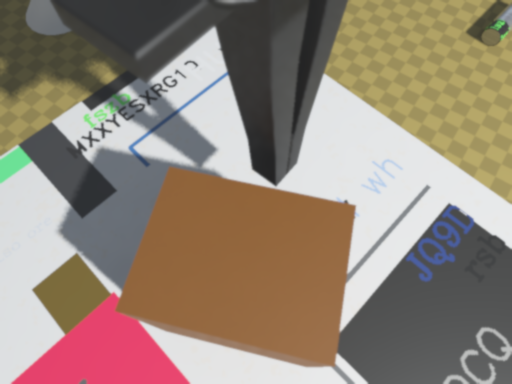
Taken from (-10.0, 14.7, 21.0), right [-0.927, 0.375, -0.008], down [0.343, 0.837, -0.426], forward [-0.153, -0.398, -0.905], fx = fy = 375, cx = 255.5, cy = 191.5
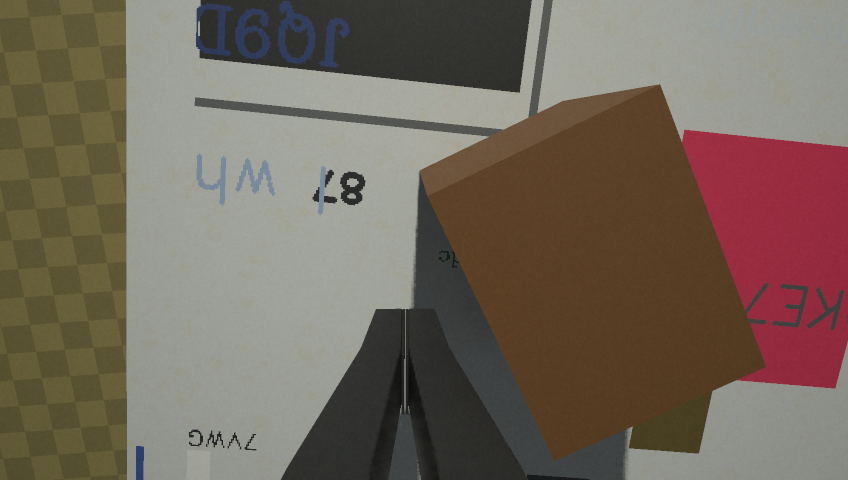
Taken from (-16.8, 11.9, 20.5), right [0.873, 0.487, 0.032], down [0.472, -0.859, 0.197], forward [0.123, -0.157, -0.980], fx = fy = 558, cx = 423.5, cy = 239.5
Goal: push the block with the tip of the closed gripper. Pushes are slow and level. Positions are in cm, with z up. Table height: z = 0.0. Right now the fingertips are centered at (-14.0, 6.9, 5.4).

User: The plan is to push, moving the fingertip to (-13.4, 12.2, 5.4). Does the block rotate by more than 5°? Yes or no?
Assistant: Yes

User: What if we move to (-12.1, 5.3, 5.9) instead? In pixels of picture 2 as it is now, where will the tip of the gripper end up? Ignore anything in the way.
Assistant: (436, 413)

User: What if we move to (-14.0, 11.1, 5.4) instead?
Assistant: (480, 204)
